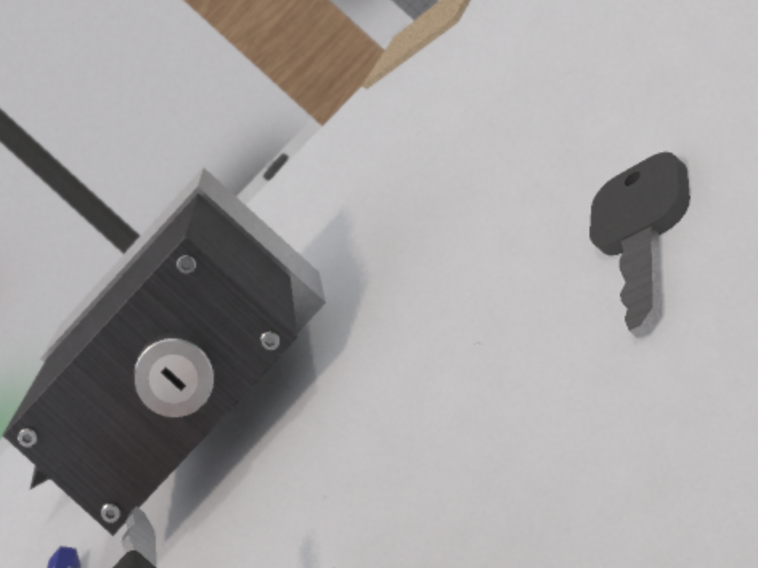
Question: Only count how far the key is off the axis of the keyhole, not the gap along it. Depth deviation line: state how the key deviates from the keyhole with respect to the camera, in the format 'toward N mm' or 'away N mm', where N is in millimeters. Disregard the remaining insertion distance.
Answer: toward 3.2 mm
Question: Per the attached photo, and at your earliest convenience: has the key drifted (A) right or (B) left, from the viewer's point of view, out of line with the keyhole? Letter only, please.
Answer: B
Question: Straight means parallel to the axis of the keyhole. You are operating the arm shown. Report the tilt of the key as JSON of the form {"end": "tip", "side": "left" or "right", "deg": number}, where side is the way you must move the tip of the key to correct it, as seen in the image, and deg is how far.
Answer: {"end": "tip", "side": "right", "deg": 9}
